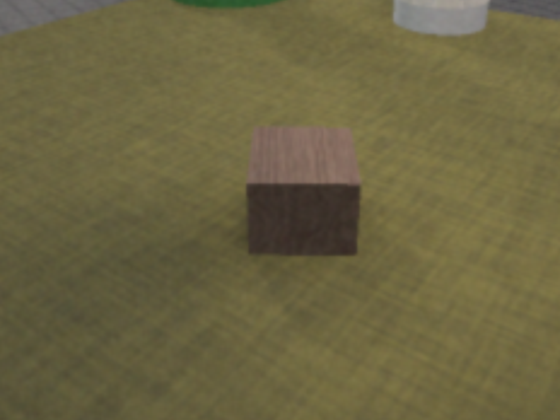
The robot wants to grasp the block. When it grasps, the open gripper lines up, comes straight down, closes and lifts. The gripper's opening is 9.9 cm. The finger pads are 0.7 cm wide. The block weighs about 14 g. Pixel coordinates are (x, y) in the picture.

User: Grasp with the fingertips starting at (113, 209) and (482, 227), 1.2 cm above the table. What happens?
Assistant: It's held firmly, and lifts cleanly.
